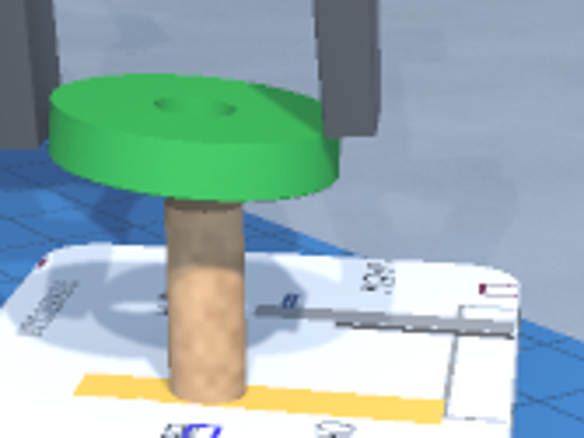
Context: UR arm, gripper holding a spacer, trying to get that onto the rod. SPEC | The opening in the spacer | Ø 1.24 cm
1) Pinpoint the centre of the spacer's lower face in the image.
(191, 161)
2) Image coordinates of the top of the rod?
(203, 202)
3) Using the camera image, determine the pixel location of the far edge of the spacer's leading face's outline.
(191, 126)
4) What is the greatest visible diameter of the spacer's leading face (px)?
291 px
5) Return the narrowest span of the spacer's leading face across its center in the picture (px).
74 px
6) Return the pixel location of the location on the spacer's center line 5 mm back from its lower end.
(193, 129)
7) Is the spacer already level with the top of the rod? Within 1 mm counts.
No
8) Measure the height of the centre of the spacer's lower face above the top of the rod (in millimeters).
6 mm
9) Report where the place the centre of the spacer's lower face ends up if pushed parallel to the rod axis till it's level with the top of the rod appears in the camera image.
(192, 199)
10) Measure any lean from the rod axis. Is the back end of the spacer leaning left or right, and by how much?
Right, 4.9°
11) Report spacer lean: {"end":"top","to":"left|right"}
{"end":"top","to":"right"}
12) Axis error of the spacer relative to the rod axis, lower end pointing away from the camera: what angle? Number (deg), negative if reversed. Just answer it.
0.8
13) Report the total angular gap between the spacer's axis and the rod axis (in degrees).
4.9 deg
